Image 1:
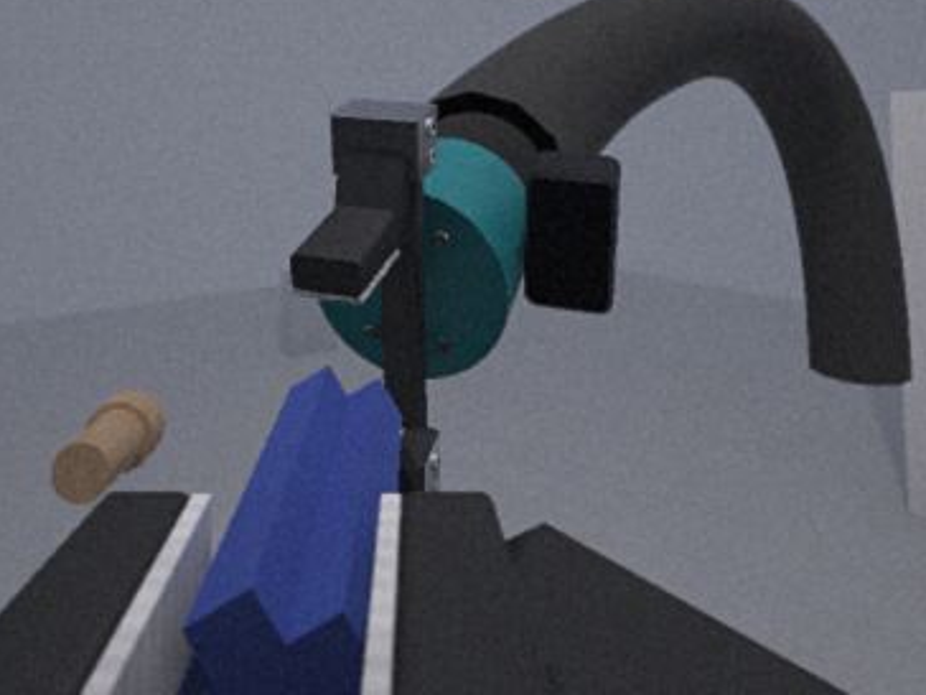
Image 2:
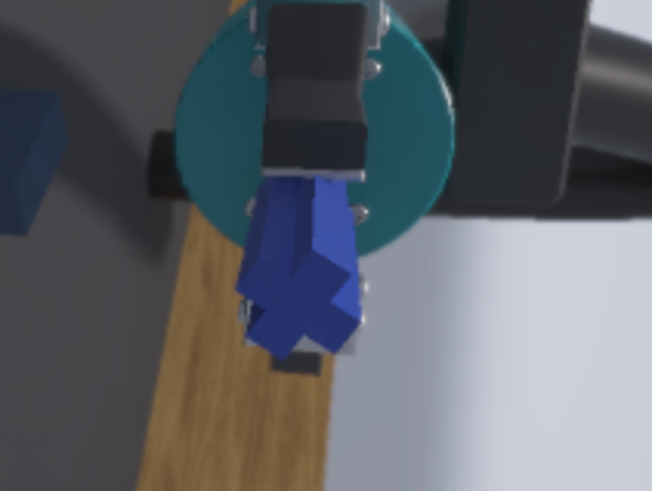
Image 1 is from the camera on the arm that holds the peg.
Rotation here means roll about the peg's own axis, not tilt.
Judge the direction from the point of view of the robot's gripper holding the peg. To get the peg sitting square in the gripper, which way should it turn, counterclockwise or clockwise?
Clockwise
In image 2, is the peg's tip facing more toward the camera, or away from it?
Toward
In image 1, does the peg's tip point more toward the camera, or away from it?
Away
